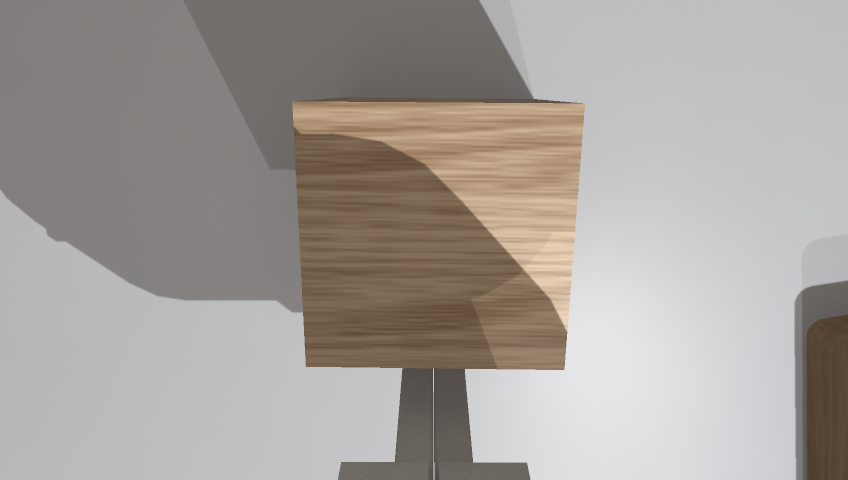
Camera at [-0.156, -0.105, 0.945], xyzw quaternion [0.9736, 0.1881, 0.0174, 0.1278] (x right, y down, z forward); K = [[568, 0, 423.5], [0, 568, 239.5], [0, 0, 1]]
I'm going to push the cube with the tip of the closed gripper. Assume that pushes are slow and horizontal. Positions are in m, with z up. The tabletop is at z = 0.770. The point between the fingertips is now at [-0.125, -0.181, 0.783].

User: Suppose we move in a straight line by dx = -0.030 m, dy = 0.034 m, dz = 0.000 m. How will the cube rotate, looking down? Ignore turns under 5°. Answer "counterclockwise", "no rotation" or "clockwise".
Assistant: clockwise

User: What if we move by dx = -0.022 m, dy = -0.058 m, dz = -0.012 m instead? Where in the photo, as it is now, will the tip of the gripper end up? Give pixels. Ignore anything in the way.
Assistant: [314, 462]
